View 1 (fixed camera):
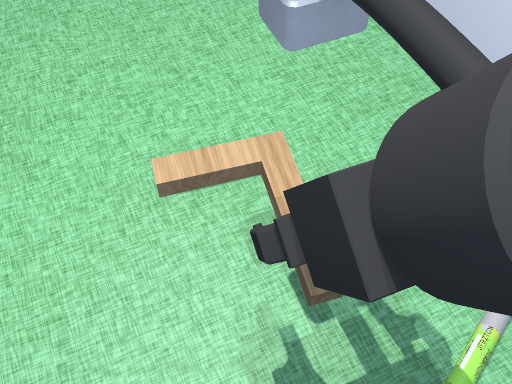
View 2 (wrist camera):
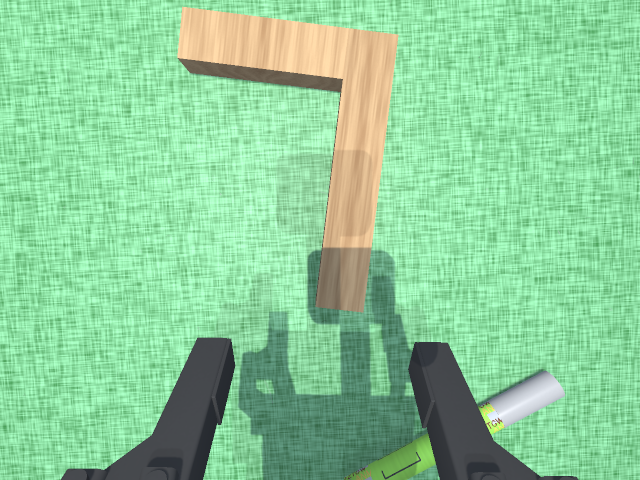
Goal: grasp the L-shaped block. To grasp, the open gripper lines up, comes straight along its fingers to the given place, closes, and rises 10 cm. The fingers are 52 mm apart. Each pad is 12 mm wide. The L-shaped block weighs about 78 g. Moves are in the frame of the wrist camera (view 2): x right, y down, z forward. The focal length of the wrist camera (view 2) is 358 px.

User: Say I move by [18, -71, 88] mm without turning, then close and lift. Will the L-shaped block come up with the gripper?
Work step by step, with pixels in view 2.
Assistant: Open fingertips: [306, 169] and [402, 171]
Their height above the table: 24 mm
Way in: clear.
Between the pads: nothing. They close 2 mm short of it.
Answer: No.

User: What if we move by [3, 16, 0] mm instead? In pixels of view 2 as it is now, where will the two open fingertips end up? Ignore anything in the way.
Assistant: [244, 405] and [421, 408]

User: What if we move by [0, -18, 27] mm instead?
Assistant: [251, 279] and [392, 283]

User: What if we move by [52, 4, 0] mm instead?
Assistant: [413, 367] and [589, 370]

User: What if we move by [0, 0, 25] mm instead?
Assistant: [250, 330] and [393, 333]
